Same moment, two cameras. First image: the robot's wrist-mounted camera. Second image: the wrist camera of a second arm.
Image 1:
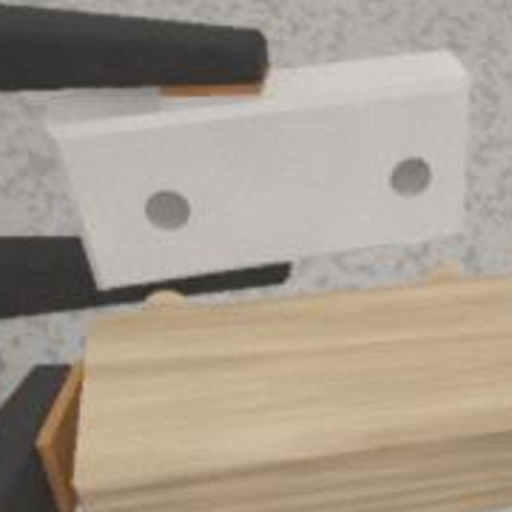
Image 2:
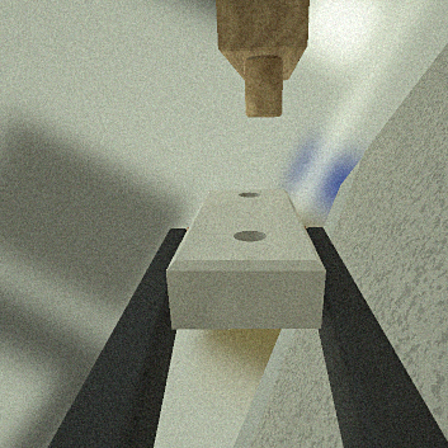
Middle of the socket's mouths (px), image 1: (291, 194)
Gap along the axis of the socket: 28.1 mm
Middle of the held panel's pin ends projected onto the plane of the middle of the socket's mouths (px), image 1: (286, 216)
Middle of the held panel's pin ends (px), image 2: (265, 115)
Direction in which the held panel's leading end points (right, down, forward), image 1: [-0.21, -0.66, 0.72]
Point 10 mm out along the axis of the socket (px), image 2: (249, 179)

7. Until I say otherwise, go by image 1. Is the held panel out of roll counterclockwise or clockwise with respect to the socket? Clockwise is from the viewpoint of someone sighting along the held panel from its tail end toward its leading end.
Clockwise

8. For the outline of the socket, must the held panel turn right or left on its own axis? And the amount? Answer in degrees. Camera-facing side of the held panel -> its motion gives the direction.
3.4° left
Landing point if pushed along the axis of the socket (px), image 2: (264, 212)

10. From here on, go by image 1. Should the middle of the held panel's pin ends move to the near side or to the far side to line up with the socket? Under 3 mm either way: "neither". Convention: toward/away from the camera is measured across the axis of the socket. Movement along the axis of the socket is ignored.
Near side

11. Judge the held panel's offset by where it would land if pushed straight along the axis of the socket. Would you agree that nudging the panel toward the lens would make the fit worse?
No
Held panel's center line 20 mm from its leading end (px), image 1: (327, 366)
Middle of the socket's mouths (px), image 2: (249, 211)
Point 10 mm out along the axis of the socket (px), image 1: (299, 219)

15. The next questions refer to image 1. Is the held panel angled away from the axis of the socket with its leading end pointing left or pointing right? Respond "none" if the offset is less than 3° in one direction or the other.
none
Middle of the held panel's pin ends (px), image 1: (308, 295)
